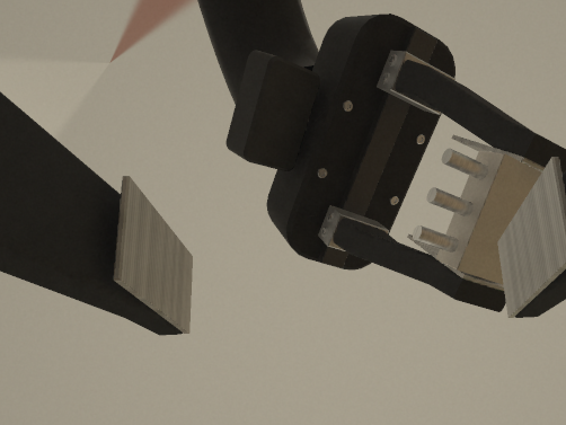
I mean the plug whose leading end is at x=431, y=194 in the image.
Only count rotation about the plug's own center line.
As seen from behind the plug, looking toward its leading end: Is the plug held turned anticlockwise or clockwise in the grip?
clockwise

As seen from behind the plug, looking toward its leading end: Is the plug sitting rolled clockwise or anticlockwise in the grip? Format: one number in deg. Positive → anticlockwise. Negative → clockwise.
-6

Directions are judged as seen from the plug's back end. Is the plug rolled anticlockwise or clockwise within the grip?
clockwise

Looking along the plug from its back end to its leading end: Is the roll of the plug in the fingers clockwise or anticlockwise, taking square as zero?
clockwise
